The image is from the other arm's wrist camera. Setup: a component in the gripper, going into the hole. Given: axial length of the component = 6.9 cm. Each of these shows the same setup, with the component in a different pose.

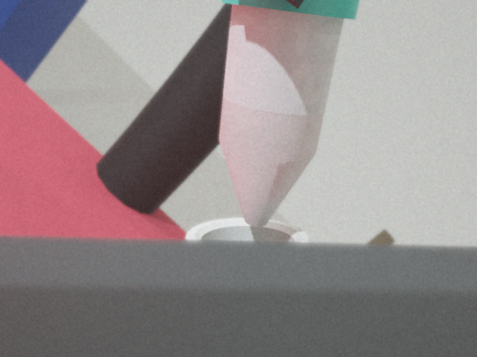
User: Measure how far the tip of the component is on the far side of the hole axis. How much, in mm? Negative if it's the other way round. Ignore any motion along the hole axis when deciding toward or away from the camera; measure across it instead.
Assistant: 2.7
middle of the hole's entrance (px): (247, 234)
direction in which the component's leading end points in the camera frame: [-0.12, 0.89, 0.45]

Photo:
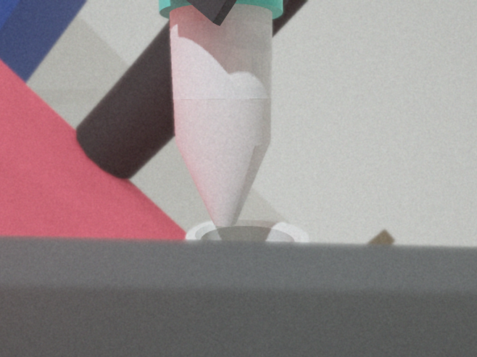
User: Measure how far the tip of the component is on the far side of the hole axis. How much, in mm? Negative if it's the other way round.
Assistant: 2.0
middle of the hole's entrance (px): (247, 234)
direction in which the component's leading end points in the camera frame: [0.01, 0.96, 0.27]

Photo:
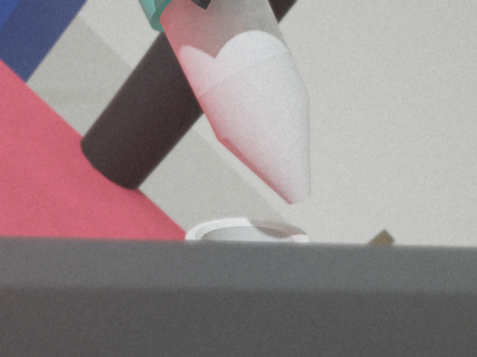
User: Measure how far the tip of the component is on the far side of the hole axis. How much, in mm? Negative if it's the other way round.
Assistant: -3.7
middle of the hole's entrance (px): (247, 234)
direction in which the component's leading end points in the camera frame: [0.43, 0.89, 0.16]

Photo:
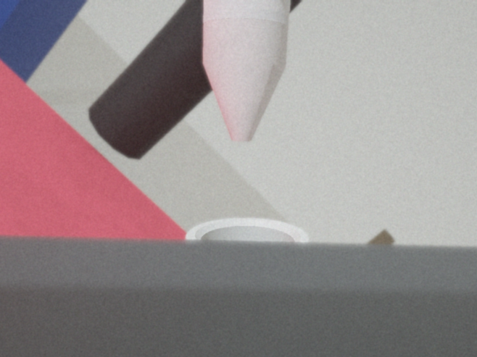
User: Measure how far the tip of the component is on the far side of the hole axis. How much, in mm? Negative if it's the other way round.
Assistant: 24.7
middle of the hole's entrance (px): (247, 234)
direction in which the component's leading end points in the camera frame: [-0.04, 0.96, 0.26]

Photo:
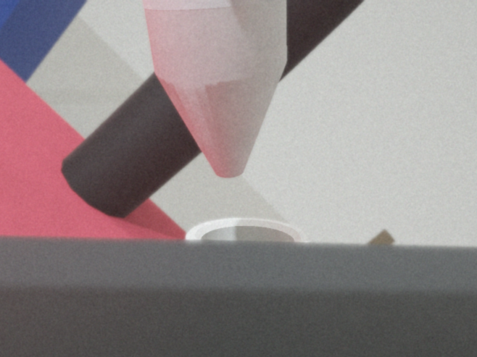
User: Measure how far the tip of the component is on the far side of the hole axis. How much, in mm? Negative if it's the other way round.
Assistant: -20.1
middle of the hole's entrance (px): (247, 234)
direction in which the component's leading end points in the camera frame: [0.07, 0.85, 0.52]

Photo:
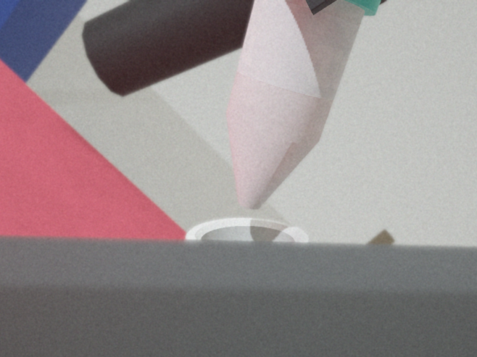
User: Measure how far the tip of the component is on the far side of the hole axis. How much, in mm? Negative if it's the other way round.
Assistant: 3.6
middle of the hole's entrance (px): (247, 234)
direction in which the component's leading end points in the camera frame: [-0.26, 0.88, 0.39]

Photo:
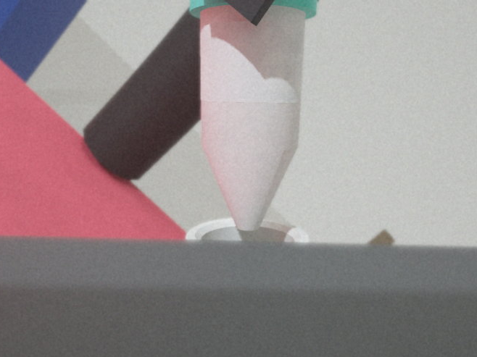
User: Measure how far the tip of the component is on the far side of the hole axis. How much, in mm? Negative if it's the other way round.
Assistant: 0.0
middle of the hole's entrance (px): (247, 234)
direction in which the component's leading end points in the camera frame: [-0.02, 0.96, 0.28]

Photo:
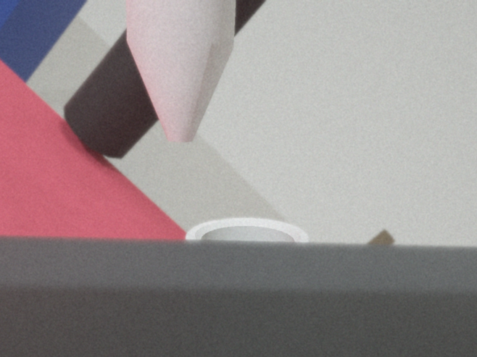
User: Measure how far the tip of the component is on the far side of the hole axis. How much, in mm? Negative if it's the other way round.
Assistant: -1.6
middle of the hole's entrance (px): (247, 234)
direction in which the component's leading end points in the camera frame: [-0.05, 0.96, 0.29]
